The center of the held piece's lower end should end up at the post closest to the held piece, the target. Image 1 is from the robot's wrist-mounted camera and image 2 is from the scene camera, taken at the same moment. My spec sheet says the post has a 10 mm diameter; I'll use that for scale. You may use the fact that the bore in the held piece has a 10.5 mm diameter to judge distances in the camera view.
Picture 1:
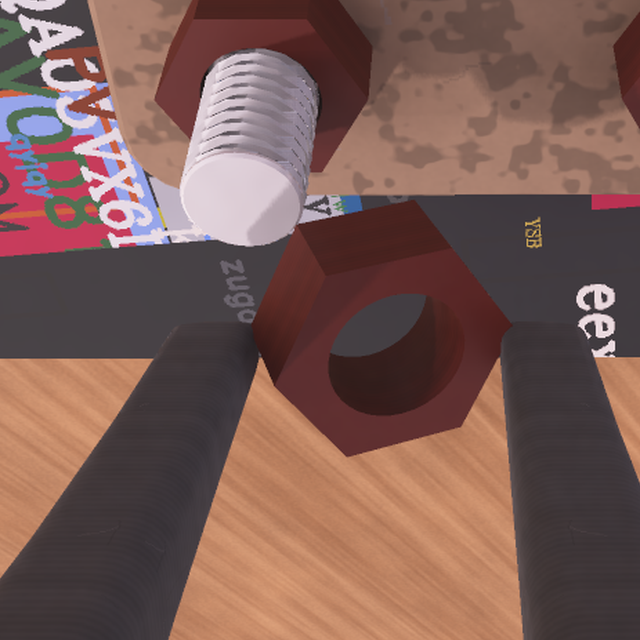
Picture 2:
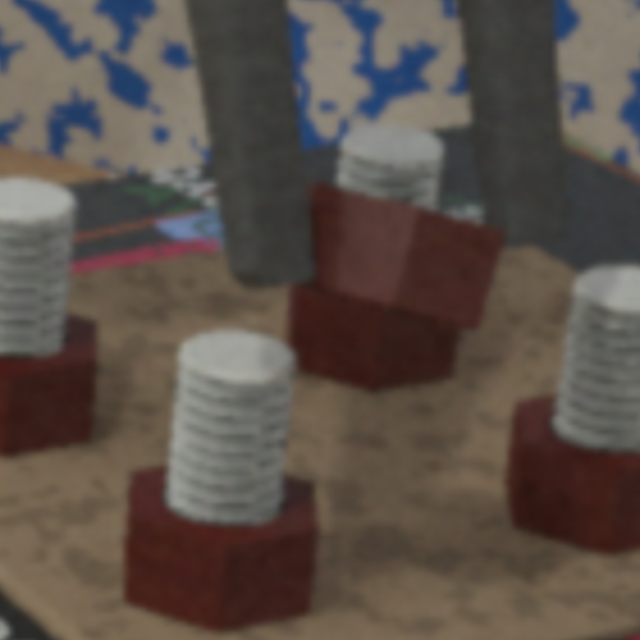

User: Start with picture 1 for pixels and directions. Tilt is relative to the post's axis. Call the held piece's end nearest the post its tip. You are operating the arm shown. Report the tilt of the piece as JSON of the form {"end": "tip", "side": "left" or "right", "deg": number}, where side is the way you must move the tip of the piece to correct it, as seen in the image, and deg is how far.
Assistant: {"end": "tip", "side": "right", "deg": 17.7}

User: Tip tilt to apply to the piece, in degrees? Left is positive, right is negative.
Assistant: -17.7°

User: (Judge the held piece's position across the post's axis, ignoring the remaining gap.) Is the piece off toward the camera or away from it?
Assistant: away

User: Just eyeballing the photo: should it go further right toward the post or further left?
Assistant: It should go further left.

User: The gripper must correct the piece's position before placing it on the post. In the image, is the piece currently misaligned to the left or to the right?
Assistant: To the right

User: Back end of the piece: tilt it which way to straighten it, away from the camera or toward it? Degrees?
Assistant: Away from the camera, 17.3°

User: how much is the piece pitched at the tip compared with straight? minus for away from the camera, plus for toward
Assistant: -17.3°
